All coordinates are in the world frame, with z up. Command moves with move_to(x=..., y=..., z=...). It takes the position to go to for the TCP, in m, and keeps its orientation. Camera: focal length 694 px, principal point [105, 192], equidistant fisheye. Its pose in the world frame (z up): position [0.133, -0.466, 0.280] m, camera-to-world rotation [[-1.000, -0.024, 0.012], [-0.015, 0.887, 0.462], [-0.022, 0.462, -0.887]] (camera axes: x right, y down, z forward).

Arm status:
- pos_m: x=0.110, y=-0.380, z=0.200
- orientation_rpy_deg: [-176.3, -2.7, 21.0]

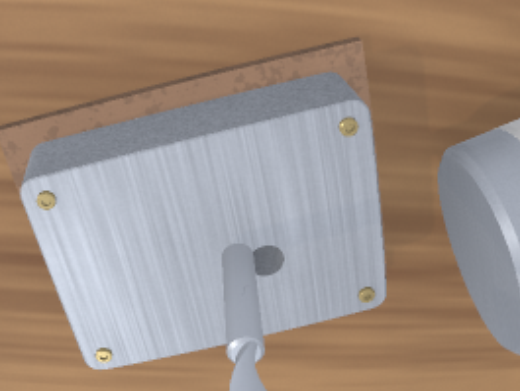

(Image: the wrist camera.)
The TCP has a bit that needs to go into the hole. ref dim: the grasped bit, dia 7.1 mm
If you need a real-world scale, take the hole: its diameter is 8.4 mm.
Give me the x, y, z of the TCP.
x=0.110, y=-0.380, z=0.200
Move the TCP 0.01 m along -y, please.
move_to(x=0.110, y=-0.390, z=0.200)
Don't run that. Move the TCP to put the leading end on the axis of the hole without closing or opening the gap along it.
move_to(x=0.102, y=-0.377, z=0.200)
